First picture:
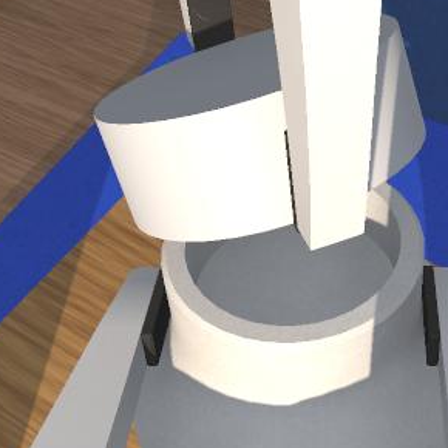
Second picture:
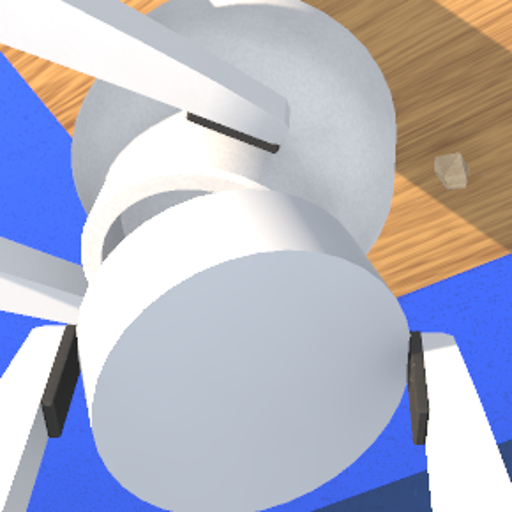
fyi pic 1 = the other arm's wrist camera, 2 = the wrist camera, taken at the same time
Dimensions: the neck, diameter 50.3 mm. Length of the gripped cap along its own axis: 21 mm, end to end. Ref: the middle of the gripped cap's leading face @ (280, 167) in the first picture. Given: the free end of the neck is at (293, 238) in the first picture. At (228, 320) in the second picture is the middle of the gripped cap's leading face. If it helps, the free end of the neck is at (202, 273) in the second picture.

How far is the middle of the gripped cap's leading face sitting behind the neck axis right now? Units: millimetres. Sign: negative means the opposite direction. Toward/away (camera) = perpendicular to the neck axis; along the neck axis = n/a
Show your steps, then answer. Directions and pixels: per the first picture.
The first picture: leading end at (280, 167), neck at (293, 238)
The second picture: leading end at (228, 320), neck at (202, 273)
Let g be the gap along the axis, d the offset away from the first picture's camera, and s the offset to the right in the first picture
s ≈ -1.5 mm
In the first picture it looks 13.5 mm out along the axis: 0.69 g + 0.72 d = 13.5
In the second picture it looks 7.3 mm across the axis (right is positive): 1.0 d - 0.03 s = 7.3
Solving: g = 12.0 mm, d = 7.3 mm
=> 7.3
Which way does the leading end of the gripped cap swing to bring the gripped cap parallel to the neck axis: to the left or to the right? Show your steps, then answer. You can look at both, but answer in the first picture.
Leading end at (280, 167)
20 mm back along its center line: (249, 68)
If it were straight, that would be at (274, 81)
The difference has a component of 25.0 px to the left
At about 5.65 px/mm, that's 25.0 / 5.65 = 4.4 mm
Its tail end leans asin(4.4 / 20) = 13° that way, so its leading end points to the right
=> Left
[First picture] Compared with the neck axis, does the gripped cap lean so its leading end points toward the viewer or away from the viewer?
Toward
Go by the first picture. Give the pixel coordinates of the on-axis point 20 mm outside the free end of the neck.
(288, 159)
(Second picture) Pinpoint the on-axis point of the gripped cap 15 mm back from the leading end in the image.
(250, 370)
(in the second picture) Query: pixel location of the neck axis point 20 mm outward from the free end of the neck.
(181, 344)
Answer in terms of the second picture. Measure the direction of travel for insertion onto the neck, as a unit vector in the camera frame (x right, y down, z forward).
[0.10, -0.56, 0.82]
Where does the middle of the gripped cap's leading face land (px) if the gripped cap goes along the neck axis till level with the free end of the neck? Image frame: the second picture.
(239, 279)
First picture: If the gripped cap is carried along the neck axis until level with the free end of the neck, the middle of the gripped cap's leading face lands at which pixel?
(284, 212)
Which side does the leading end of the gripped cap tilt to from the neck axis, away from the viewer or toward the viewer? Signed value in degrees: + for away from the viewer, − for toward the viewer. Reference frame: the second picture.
13
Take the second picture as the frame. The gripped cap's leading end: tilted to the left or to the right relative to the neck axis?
Left
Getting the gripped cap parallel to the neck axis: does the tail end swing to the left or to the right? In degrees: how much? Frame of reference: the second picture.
22 deg left
